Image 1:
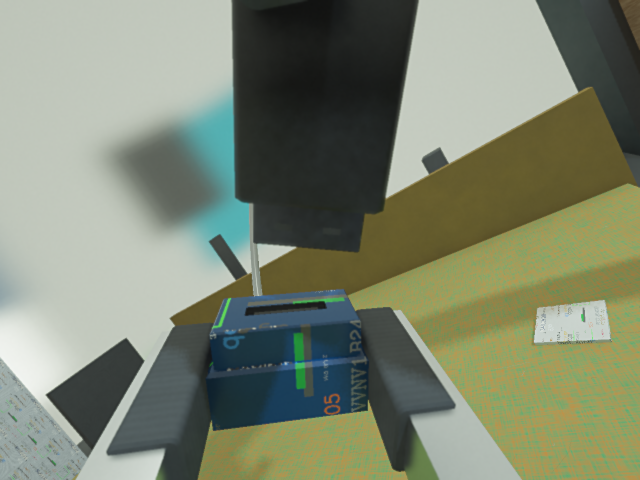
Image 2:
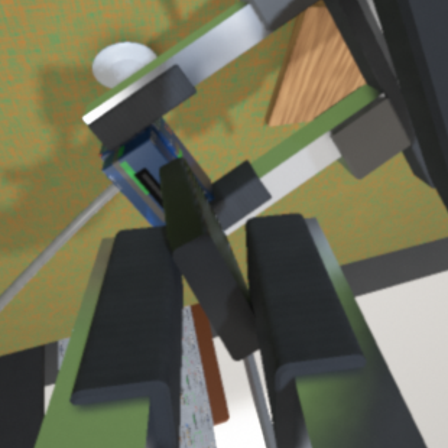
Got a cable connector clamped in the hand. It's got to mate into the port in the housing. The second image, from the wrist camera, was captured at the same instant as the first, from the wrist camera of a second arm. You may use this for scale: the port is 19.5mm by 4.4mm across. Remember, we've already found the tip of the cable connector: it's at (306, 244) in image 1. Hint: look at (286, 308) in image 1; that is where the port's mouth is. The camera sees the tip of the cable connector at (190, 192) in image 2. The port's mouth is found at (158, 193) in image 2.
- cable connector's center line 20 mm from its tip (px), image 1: (315, 130)
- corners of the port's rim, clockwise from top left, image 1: (246, 307), (324, 300), (327, 308), (244, 316)
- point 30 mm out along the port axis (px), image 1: (278, 182)
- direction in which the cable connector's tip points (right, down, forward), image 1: [-0.09, 0.93, 0.37]
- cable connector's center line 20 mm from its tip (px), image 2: (199, 225)
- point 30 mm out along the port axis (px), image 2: (156, 256)
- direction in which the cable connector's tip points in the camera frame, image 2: [-0.23, -0.20, 0.95]
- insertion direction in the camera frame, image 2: [-0.17, -0.35, 0.92]
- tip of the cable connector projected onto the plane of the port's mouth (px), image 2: (186, 159)
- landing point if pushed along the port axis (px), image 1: (310, 337)
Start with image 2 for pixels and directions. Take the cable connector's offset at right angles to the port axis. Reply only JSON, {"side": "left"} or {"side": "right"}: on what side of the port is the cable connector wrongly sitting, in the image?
{"side": "right"}
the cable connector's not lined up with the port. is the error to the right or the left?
to the right
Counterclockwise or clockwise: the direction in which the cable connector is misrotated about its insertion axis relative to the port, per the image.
clockwise
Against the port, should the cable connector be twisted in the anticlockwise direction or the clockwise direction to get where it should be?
anticlockwise
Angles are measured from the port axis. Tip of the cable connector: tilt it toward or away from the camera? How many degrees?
Toward, 9°
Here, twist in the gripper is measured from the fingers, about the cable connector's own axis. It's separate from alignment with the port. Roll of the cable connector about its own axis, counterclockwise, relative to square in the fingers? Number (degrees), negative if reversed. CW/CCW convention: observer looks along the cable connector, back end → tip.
22
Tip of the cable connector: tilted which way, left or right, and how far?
4° to the left
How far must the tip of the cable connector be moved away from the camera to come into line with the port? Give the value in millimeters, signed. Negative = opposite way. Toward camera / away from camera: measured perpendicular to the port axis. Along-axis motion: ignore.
11
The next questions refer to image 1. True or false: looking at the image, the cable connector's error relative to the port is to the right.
True
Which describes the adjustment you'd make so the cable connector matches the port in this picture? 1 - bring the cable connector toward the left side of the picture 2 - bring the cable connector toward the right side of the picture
1
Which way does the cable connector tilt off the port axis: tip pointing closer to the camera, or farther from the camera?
farther
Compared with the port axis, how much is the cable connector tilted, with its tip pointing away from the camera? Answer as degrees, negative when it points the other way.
8
